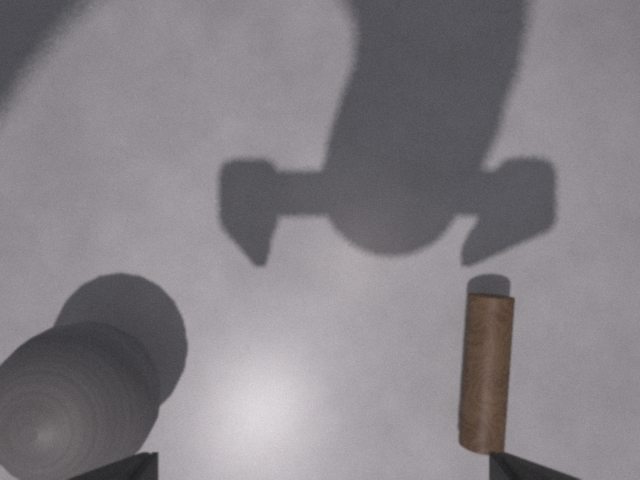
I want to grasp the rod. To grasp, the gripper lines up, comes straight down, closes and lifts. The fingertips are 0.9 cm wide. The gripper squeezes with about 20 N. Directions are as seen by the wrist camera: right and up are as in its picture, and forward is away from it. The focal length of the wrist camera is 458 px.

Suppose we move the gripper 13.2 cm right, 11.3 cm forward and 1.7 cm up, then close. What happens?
A finger hits the rod on the way in.
